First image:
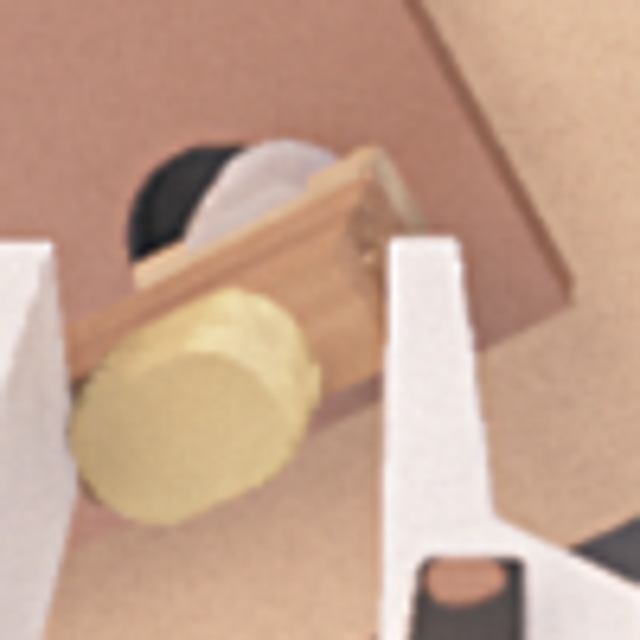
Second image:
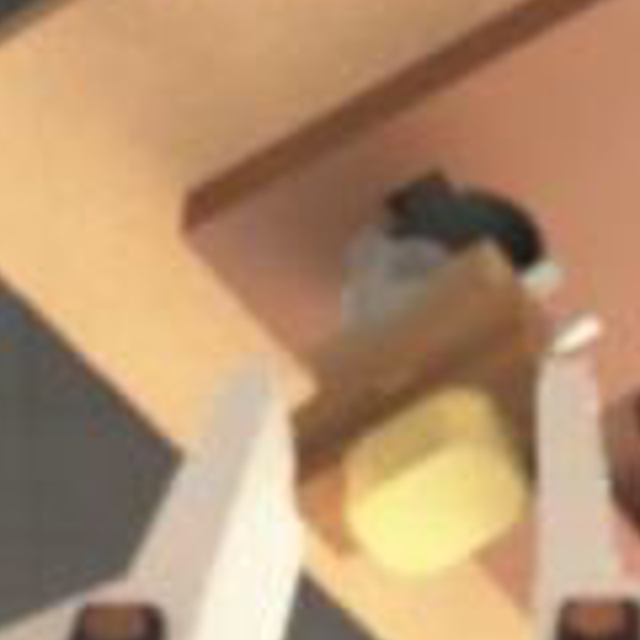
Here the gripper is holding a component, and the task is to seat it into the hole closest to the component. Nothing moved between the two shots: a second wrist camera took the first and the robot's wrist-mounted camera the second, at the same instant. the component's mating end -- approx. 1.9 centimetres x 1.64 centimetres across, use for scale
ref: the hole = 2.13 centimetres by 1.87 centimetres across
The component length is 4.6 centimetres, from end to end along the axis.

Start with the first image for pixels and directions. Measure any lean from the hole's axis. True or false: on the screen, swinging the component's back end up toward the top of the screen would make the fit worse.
False
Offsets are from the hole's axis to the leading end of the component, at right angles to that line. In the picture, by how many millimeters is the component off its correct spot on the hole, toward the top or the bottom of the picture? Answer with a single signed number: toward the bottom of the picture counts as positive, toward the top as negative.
-3.3 mm
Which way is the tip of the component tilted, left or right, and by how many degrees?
Right, 2 degrees
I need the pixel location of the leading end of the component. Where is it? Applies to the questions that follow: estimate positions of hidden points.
(295, 218)
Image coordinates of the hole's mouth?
(227, 243)
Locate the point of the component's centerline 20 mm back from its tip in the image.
(250, 304)
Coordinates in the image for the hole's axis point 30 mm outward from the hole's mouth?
(159, 342)
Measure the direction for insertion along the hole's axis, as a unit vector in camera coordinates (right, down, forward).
[0.07, -0.35, 0.94]
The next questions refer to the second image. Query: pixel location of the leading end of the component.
(409, 295)
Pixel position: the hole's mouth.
(464, 258)
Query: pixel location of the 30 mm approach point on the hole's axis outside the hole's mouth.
(482, 412)
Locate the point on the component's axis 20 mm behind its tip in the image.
(421, 379)
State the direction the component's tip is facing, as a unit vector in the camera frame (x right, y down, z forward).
[-0.18, -0.58, 0.79]
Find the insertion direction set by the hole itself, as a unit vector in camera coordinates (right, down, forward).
[-0.14, -0.67, 0.73]
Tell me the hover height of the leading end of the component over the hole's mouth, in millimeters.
2.2 mm
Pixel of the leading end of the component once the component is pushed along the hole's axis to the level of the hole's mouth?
(408, 284)
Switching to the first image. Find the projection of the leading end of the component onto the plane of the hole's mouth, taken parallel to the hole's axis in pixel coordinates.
(299, 212)
